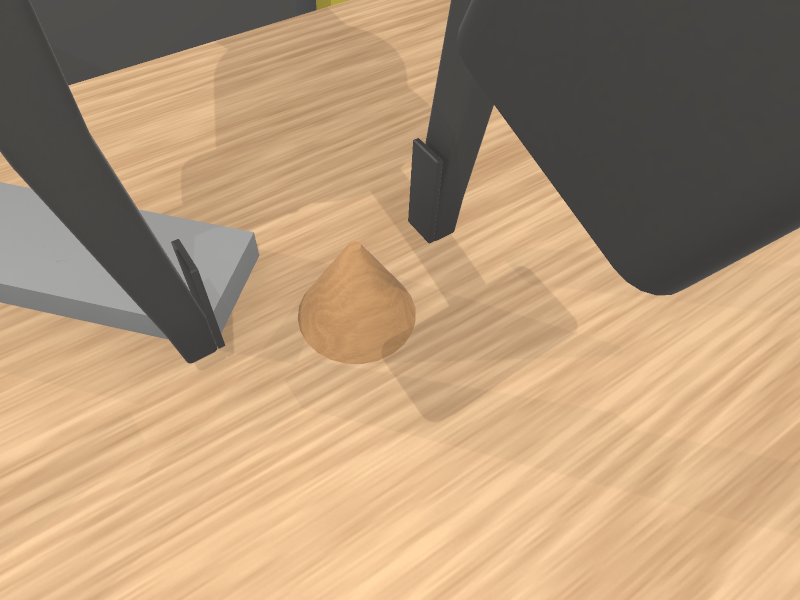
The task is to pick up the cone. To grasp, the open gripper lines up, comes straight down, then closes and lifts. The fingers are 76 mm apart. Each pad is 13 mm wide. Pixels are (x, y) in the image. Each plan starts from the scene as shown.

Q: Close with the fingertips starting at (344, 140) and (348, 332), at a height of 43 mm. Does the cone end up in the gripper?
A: No

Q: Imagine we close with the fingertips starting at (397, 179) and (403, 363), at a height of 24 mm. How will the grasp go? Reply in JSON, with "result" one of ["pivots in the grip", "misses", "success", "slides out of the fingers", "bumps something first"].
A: {"result": "misses"}
